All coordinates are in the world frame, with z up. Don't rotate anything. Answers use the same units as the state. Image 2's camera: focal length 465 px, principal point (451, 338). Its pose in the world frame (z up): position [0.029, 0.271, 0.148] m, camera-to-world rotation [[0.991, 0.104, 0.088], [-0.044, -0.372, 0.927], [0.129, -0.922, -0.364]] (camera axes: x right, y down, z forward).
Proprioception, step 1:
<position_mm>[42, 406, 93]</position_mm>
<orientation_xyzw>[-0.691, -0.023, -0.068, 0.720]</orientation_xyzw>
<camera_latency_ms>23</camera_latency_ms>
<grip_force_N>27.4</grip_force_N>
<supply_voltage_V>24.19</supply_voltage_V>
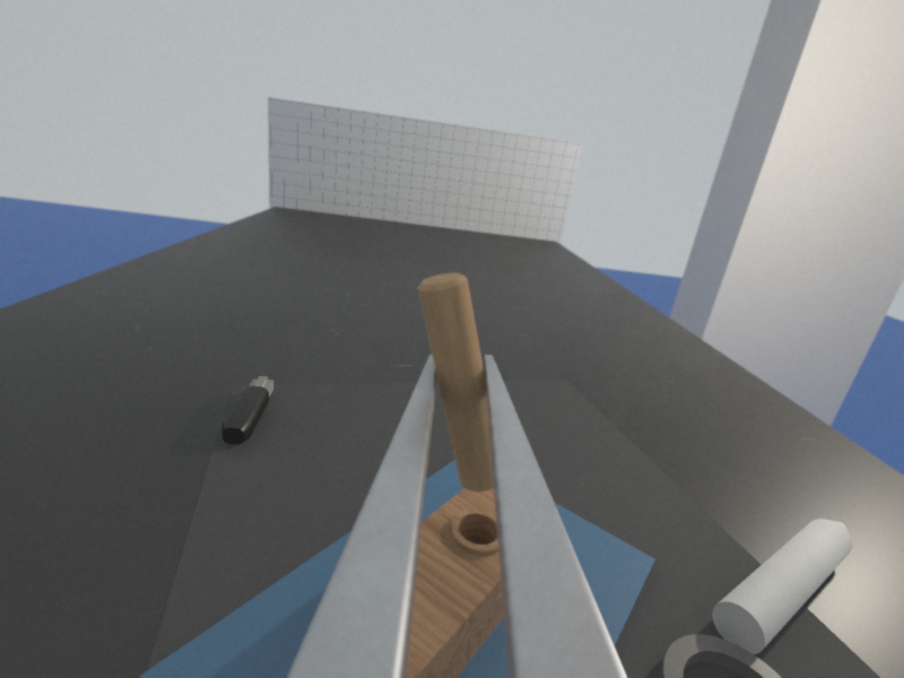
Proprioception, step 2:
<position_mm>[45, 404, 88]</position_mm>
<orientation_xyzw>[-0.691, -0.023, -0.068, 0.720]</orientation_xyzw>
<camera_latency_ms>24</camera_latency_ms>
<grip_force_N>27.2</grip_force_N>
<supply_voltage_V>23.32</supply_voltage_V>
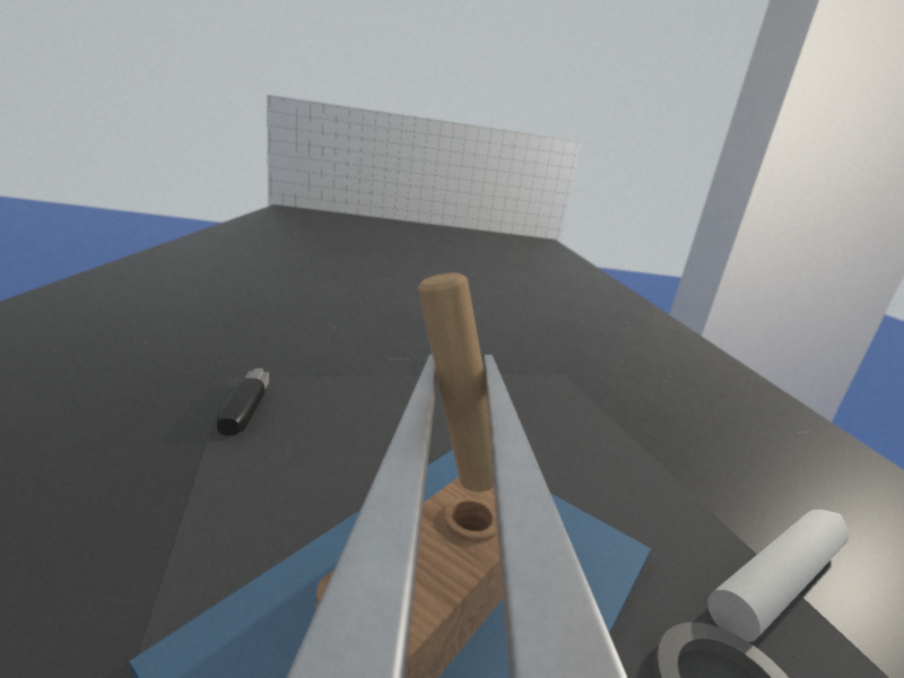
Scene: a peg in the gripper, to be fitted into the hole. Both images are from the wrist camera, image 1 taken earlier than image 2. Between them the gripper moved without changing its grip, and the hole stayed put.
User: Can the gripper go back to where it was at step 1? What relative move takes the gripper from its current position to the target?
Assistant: [-3, 2, 5]

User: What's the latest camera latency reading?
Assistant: 24 ms
